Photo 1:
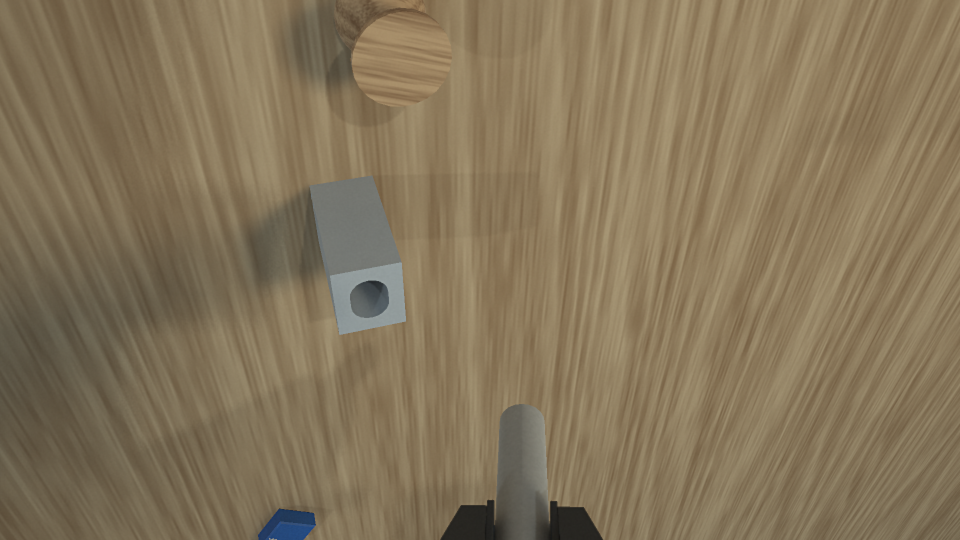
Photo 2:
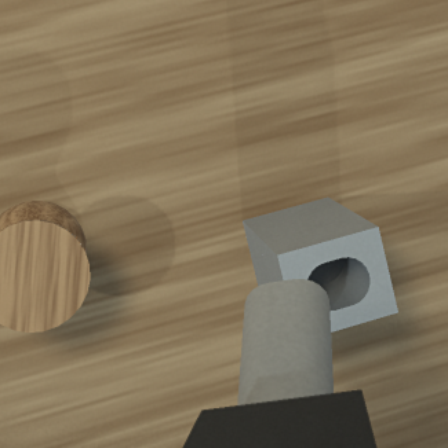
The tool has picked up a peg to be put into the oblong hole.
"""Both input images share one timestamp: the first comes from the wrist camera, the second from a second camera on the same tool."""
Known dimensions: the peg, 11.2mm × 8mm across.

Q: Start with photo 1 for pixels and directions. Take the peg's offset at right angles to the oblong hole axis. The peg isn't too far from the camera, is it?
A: No, it isn't.
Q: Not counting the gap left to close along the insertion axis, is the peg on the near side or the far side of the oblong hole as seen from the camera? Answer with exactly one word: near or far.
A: near
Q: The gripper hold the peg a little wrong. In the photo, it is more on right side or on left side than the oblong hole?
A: Right side
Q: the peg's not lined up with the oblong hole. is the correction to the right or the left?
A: to the left
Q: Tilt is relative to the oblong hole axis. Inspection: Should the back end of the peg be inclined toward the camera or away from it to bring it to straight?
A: The back end should be inclined 21° away from the camera.
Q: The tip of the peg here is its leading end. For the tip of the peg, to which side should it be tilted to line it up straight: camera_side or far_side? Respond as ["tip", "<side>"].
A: ["tip", "camera_side"]
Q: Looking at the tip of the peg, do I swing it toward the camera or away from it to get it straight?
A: Toward
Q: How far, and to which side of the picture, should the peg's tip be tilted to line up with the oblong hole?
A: 15° to the left
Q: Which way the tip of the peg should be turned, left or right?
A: It should be turned to the left.
